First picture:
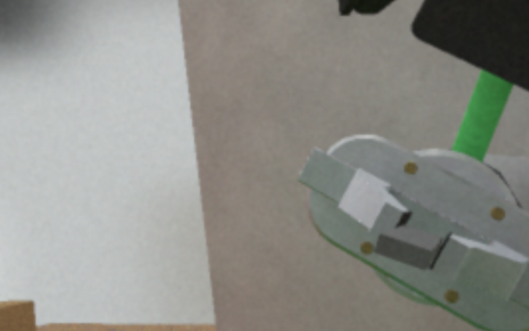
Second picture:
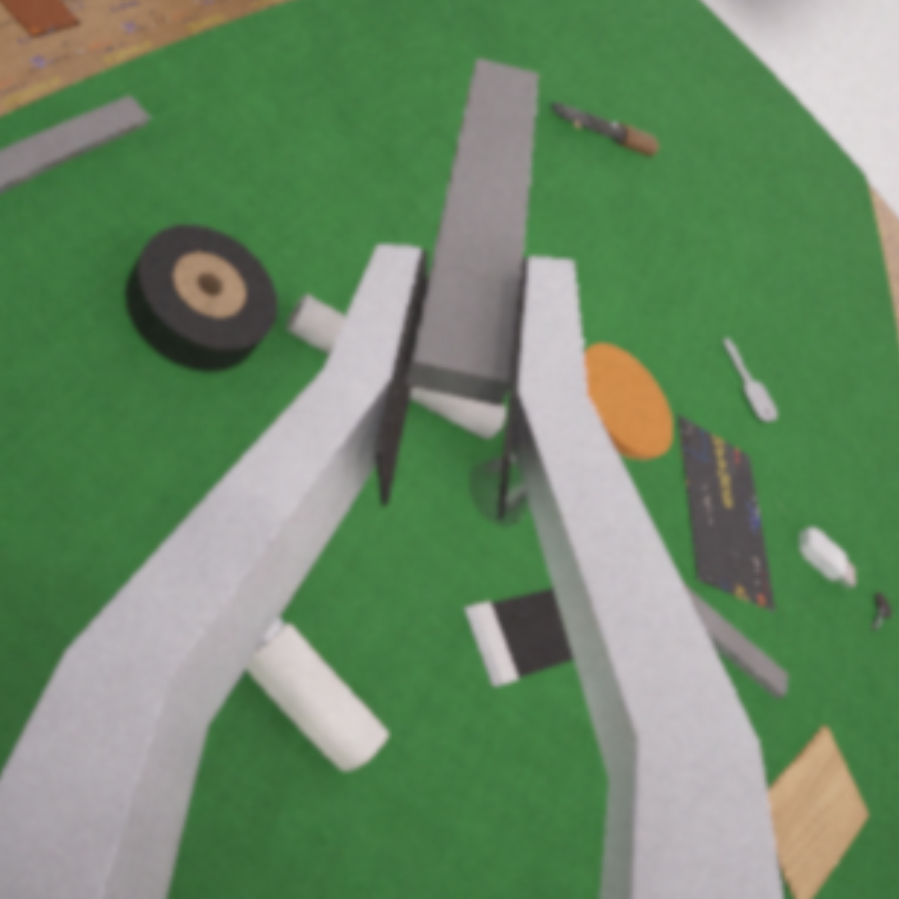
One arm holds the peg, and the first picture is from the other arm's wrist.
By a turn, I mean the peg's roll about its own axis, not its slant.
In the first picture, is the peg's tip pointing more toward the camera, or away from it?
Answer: toward
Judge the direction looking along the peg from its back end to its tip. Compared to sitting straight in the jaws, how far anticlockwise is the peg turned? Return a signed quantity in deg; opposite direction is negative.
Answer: -11
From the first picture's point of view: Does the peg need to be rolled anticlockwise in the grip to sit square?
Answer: no
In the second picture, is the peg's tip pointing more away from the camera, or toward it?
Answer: away
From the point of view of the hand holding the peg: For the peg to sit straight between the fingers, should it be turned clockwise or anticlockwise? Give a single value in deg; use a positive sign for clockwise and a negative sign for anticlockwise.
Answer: -11
